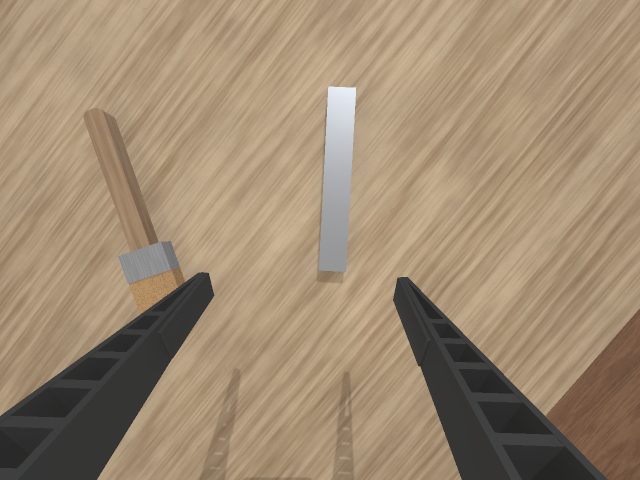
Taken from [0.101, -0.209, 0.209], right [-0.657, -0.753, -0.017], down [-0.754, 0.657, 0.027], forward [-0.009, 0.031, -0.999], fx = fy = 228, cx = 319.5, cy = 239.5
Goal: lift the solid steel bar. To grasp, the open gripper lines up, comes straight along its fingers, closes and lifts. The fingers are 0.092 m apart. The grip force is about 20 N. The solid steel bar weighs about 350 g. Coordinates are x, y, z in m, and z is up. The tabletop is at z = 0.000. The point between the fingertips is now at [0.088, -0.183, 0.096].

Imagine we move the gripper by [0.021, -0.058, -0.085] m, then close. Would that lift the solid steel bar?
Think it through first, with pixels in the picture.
Open fingertips: [293, 201] and [400, 203]
Their height above the table: 0.011 m
Way in: clear.
The fingers overlap it by 0.005 m from their tips.
Width at the pads: 0.024 m
Once gripped, the pads press on it about 5° from head-on.
Weight: about 350 g
Center of mass: [336, 181]
The pads can hold that.
Answer: Yes.

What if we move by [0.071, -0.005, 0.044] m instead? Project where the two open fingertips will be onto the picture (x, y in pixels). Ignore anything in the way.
[0, 132] and [297, 136]

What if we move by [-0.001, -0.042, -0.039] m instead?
[287, 232] and [426, 235]

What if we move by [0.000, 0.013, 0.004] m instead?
[188, 302] and [377, 307]

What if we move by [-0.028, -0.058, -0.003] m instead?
[334, 250] and [517, 254]
